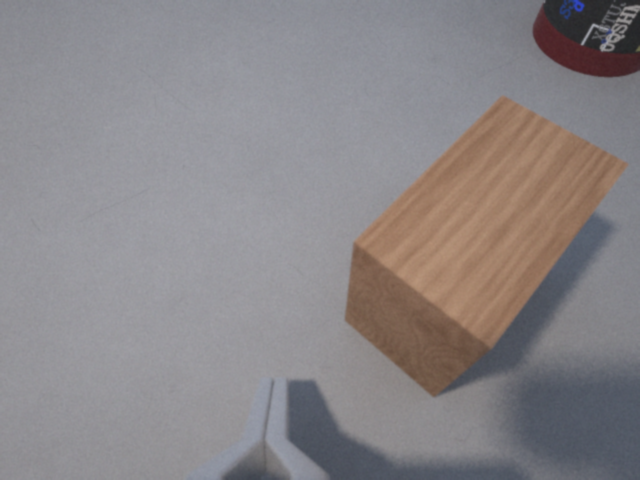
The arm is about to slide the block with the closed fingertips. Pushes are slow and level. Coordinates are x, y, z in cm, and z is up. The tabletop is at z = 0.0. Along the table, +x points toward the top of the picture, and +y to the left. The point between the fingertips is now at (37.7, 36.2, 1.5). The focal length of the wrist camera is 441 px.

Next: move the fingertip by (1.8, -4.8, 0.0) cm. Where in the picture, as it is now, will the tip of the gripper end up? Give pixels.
(414, 341)

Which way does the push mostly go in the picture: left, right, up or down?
right

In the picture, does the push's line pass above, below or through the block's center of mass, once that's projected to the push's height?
Below it

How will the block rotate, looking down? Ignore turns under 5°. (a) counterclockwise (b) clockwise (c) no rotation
a

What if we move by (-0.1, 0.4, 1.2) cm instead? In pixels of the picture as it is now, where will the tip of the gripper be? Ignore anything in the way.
(258, 389)
